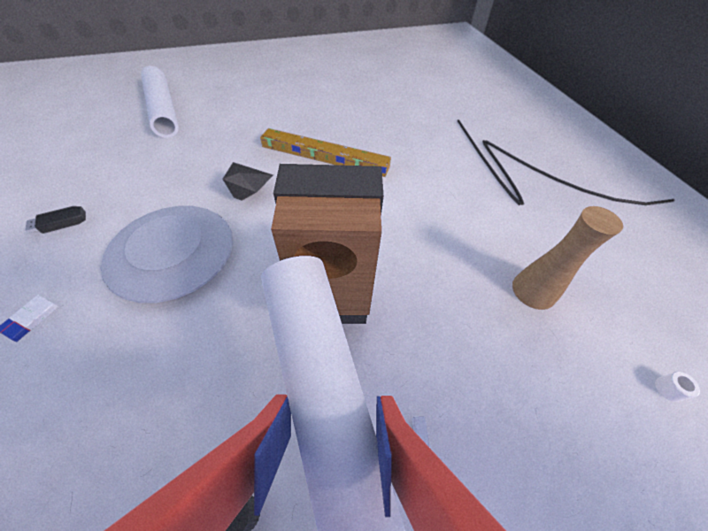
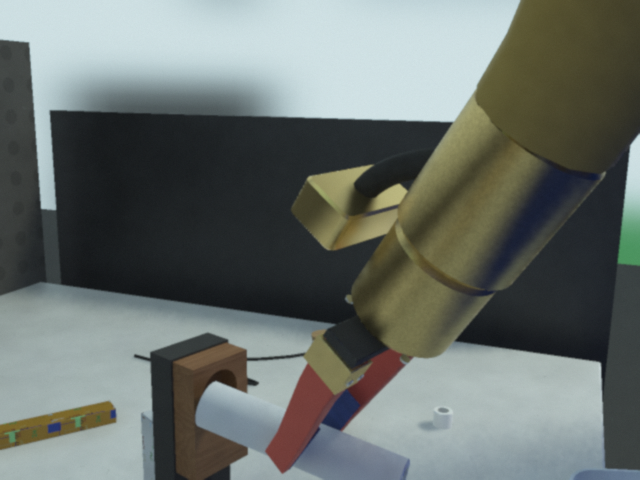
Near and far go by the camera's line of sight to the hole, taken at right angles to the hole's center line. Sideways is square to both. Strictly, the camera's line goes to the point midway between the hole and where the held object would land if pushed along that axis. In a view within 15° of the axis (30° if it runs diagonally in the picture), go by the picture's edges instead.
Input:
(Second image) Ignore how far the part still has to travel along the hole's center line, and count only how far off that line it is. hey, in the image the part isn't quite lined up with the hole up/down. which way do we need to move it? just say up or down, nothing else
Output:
up
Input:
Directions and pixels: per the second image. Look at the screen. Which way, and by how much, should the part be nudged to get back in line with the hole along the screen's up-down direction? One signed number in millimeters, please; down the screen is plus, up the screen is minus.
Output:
-9.7 mm
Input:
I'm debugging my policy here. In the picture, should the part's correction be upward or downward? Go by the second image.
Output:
Upward
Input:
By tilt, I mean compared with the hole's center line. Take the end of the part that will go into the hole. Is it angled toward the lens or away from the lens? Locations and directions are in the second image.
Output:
Toward the lens
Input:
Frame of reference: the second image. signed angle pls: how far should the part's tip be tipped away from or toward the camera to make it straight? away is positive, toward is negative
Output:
+21.6°
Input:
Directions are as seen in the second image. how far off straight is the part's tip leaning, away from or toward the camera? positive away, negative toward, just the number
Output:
-21.6°
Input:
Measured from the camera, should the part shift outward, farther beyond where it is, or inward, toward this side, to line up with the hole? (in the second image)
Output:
Outward
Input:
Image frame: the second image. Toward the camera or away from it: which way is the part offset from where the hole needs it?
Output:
Toward
